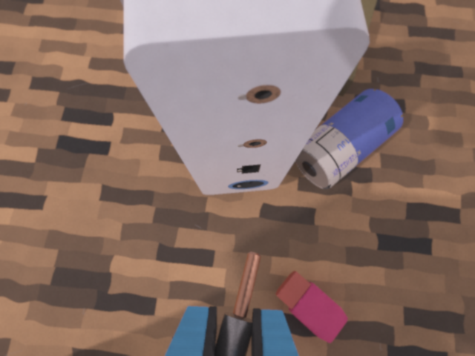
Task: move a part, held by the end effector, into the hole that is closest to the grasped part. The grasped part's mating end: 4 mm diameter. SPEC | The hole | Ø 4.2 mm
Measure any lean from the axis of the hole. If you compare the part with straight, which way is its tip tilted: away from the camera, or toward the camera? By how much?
Away from the camera, 5 degrees

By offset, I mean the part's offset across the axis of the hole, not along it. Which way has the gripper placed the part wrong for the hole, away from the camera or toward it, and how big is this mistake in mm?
Toward the camera, 3 mm.

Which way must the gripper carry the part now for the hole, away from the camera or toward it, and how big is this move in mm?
Away from the camera, 3 mm.

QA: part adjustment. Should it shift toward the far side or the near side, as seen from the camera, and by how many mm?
Far side, 3 mm

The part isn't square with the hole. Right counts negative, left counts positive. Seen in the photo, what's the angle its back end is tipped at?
20°

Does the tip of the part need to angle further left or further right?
Further left

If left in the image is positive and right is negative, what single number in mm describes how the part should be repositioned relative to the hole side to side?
-4 mm

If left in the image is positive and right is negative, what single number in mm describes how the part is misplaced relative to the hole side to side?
+4 mm
